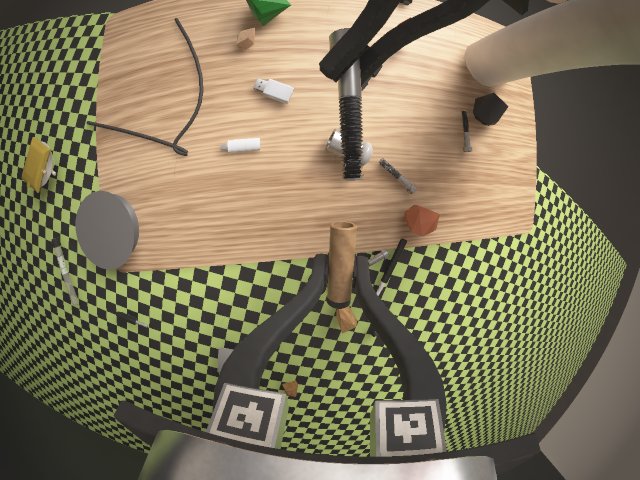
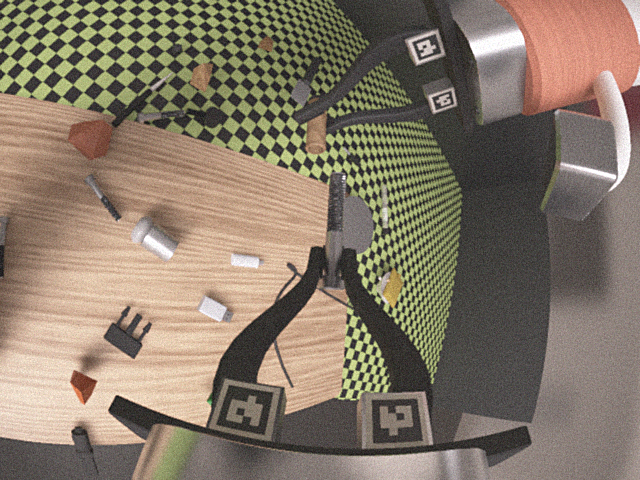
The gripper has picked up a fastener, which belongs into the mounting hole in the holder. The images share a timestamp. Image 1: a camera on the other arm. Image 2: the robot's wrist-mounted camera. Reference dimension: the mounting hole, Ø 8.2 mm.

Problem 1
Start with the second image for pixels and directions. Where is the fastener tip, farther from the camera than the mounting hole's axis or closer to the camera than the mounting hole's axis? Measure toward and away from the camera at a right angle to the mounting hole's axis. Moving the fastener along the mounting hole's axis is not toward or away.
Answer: Closer
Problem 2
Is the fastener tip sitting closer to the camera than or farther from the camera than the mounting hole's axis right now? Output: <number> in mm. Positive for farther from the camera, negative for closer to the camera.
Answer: -9.3
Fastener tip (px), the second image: [337, 174]
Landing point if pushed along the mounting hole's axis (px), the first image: [349, 237]
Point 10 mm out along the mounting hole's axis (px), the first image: [344, 200]
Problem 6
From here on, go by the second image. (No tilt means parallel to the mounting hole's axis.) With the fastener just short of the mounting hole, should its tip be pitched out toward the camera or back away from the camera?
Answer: Back away from the camera
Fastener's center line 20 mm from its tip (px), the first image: [351, 120]
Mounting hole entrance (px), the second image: [315, 149]
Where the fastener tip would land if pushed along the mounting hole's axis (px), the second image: [337, 139]
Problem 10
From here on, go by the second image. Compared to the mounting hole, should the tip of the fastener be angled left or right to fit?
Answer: Left.
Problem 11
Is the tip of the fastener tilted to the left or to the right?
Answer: The tip is tilted to the right.
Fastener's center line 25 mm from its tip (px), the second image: [334, 226]
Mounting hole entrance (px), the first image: [343, 224]
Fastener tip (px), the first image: [352, 179]
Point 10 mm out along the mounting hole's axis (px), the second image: [315, 165]
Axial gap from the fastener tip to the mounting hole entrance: 20.4 mm
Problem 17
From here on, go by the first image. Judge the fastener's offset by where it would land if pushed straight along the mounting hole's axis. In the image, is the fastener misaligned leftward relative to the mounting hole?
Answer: No
